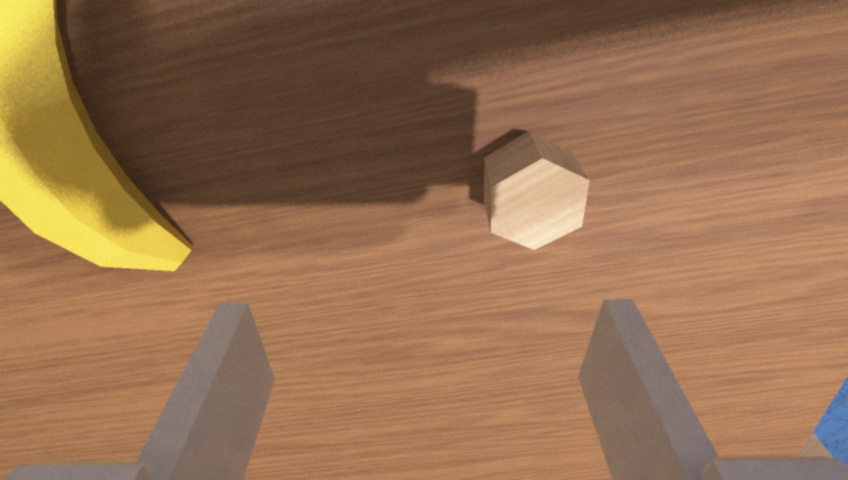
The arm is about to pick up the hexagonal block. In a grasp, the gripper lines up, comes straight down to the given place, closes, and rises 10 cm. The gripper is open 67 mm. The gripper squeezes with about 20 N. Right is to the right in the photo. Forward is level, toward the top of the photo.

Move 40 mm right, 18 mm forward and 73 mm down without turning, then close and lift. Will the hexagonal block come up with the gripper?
No

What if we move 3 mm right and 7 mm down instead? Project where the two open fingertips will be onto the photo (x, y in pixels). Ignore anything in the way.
(286, 317) and (593, 314)

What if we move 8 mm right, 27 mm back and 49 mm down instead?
(348, 279) and (548, 277)

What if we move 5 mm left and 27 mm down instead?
(275, 257) and (536, 255)
